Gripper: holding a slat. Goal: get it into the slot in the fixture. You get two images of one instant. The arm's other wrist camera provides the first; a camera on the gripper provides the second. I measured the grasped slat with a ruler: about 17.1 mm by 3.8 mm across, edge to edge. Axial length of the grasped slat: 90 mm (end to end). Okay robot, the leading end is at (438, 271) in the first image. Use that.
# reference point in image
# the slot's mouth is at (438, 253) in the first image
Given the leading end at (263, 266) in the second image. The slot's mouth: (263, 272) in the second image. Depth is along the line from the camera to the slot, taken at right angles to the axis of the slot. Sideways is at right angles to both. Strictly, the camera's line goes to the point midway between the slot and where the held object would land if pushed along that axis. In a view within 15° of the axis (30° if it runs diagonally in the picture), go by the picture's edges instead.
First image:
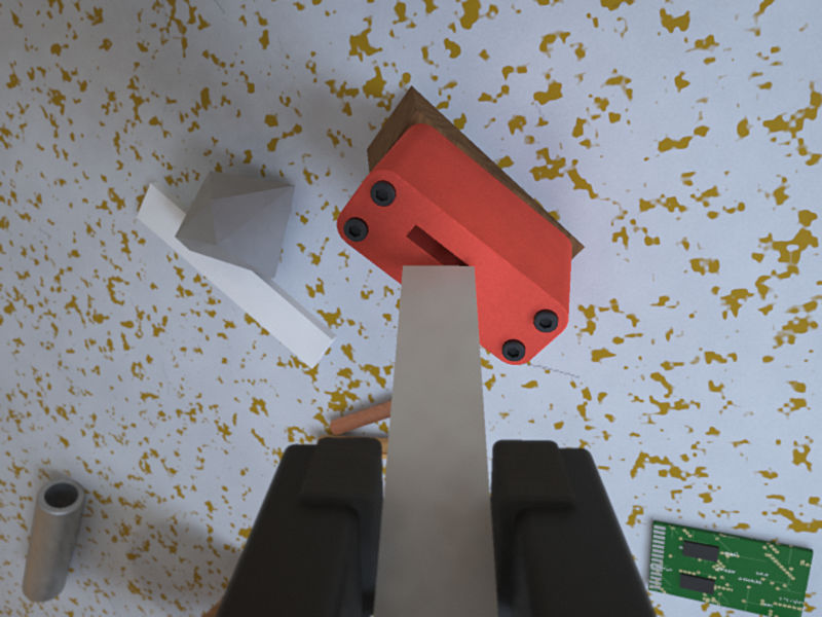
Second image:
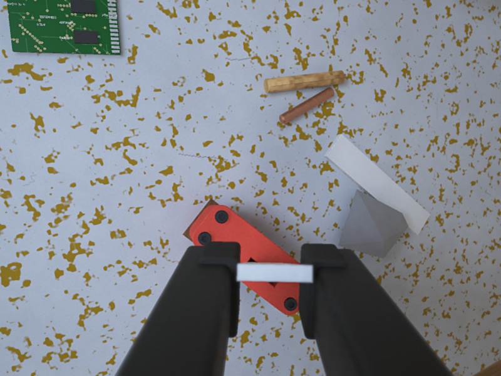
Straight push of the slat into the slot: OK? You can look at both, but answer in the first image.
Not yet. Tilt the slat's rear end 13° to the left and 3° nearer to the camera, pivoting on its leading end. Turn it 36° clockwise, as seen from its rear end. Move the slat 2 mm to the left and 3 mm nearer to the camera. Then push it straight in.
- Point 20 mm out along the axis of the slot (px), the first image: (420, 292)
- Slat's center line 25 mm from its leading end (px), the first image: (437, 340)
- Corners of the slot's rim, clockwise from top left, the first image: (415, 225), (471, 269), (461, 280), (405, 237)
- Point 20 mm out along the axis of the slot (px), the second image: (273, 280)
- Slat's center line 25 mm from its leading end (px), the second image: (265, 267)
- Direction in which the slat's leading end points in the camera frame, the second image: [-0.01, 0.18, 0.98]
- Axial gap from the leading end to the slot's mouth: 4 mm
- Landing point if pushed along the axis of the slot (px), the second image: (261, 265)
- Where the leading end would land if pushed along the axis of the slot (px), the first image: (441, 265)
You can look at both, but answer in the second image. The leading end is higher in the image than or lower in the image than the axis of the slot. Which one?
Higher
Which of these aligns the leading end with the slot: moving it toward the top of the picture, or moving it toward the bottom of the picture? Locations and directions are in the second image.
Down
